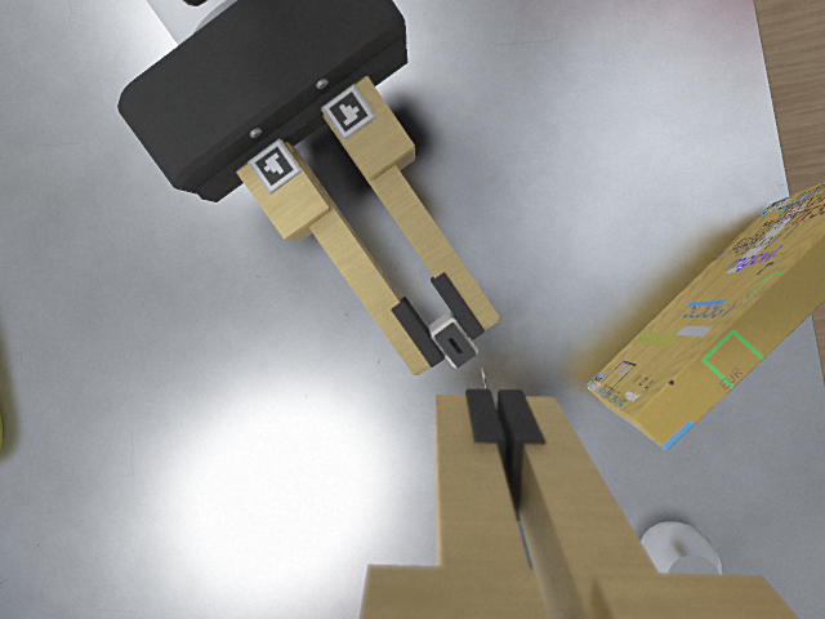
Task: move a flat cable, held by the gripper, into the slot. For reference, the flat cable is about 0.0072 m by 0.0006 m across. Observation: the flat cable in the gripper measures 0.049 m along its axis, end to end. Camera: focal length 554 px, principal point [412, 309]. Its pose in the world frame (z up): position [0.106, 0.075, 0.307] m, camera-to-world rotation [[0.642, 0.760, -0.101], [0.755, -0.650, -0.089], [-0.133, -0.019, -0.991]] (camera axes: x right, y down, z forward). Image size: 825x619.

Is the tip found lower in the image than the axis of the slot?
No

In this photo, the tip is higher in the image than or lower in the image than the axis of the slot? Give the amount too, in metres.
Higher, 0.0013 m

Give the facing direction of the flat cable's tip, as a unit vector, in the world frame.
[-0.25, 0.08, -0.97]

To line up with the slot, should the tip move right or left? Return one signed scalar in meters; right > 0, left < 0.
-0.0043

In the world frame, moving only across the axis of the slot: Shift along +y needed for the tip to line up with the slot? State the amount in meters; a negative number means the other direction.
-0.0042

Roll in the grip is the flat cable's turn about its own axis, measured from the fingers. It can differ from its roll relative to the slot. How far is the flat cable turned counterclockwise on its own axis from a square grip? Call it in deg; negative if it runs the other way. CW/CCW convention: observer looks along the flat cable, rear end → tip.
15

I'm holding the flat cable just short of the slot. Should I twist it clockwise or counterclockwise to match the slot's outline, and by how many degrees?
Counterclockwise, 22 degrees.

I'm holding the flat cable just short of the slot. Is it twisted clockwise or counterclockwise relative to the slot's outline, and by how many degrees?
Clockwise, 22 degrees.

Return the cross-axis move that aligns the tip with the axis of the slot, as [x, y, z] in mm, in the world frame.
[-1.8, -4.2, 0.4]

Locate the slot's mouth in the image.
[455, 346]

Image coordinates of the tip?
[483, 377]

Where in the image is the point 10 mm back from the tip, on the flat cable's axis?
[486, 387]

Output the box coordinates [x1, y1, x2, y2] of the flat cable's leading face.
[480, 367, 486, 387]

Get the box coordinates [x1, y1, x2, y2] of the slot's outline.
[448, 337, 463, 355]

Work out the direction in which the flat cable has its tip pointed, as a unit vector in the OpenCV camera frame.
[0.03, -0.22, 0.98]

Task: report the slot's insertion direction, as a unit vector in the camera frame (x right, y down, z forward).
[-0.02, -0.16, 0.99]

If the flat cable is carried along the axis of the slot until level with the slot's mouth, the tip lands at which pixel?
[465, 343]

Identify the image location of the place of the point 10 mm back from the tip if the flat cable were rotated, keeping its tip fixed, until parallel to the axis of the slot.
[488, 386]

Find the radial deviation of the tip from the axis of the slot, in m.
0.0045 m
